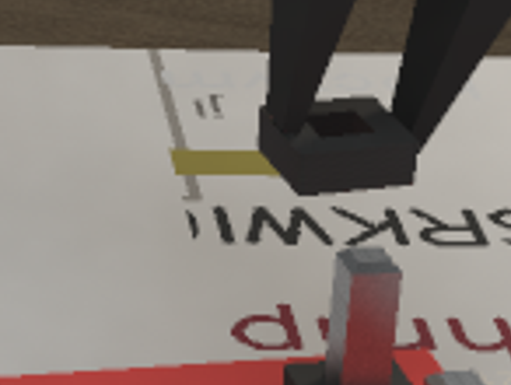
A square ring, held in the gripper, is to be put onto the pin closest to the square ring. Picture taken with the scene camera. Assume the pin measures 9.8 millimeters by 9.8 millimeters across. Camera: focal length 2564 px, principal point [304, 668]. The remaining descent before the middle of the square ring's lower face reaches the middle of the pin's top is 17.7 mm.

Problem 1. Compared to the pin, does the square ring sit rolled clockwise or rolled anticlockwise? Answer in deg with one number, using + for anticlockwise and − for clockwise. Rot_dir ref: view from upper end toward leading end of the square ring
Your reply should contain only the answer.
+3

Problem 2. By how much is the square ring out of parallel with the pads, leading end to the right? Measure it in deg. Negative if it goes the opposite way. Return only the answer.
+15

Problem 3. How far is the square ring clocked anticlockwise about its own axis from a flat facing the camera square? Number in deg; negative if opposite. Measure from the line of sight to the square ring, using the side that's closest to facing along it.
+22

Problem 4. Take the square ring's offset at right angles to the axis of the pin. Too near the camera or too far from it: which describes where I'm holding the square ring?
Too near the camera.

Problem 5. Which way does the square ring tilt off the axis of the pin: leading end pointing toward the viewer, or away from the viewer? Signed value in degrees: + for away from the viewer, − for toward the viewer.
+1

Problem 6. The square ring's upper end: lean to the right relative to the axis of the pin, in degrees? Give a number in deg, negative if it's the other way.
-2

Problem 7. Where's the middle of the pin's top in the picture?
[369, 254]

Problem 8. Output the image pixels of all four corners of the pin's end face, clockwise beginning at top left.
[347, 247], [380, 245], [391, 260], [358, 262]

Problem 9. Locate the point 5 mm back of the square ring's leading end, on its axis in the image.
[336, 140]

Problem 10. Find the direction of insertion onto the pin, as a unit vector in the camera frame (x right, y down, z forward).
[-0.08, 0.83, 0.55]

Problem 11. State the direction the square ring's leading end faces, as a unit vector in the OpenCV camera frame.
[-0.05, 0.83, 0.56]

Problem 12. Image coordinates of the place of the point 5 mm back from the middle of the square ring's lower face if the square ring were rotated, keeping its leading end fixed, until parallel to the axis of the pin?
[337, 140]

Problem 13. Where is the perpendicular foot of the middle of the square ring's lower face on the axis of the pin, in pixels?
[379, 164]
